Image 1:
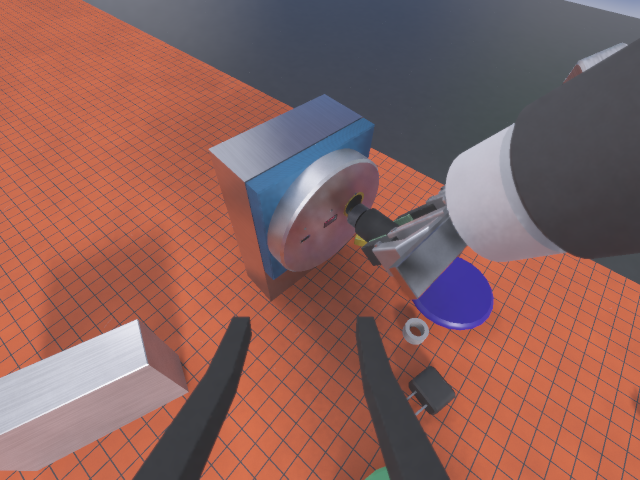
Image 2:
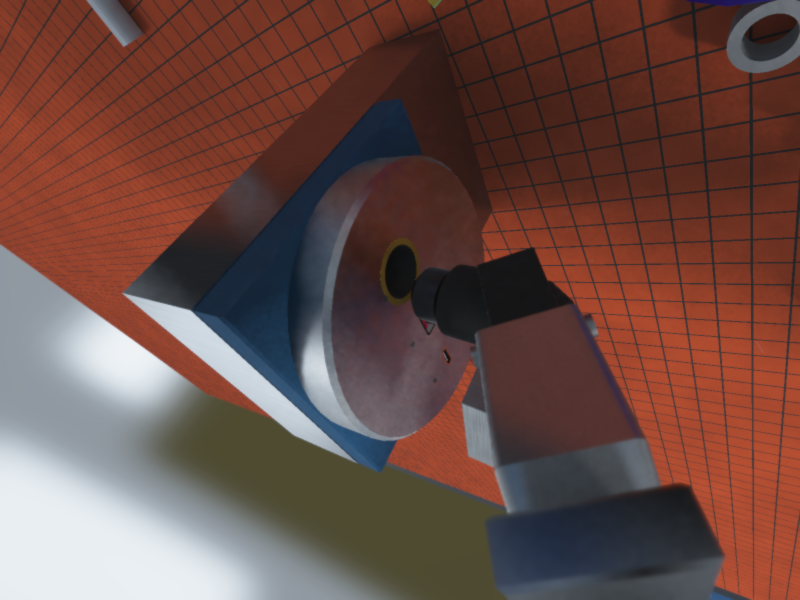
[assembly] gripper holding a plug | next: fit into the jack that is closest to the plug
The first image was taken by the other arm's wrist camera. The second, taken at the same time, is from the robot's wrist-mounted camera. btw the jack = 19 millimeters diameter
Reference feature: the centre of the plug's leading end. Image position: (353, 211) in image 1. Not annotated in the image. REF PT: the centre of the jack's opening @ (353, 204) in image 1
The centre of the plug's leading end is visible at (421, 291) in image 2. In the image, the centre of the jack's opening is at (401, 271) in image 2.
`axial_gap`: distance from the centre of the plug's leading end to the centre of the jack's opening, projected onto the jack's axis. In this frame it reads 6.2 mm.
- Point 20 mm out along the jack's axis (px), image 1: (372, 218)
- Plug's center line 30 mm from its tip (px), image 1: (381, 233)
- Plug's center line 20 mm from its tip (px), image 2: (472, 304)
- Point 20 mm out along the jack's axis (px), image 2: (452, 277)
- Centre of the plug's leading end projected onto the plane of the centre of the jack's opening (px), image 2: (407, 289)
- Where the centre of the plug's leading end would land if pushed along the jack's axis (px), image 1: (347, 207)

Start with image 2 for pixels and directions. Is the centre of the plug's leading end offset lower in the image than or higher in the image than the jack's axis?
Lower

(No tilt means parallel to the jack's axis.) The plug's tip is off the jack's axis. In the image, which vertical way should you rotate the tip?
Down

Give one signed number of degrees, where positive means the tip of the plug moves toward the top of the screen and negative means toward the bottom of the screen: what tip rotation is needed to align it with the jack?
-5

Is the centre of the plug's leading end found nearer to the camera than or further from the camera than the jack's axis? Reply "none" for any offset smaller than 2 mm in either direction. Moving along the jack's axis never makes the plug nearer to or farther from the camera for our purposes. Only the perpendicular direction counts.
Further

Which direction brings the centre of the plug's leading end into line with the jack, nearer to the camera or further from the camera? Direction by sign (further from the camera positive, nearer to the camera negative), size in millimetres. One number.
-5

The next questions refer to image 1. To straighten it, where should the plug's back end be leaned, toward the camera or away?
It should be leaned away from the camera.

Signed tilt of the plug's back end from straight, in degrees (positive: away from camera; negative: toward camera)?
-5°
